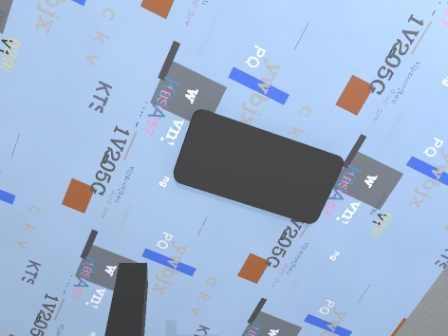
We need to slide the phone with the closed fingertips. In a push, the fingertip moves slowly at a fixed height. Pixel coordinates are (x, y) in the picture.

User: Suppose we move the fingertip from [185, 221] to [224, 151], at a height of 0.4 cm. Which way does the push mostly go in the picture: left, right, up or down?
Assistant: up

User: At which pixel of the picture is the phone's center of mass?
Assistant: [257, 168]

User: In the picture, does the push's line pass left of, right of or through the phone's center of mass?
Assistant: Left of it

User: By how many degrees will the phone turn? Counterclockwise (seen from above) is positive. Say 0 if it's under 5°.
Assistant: -26
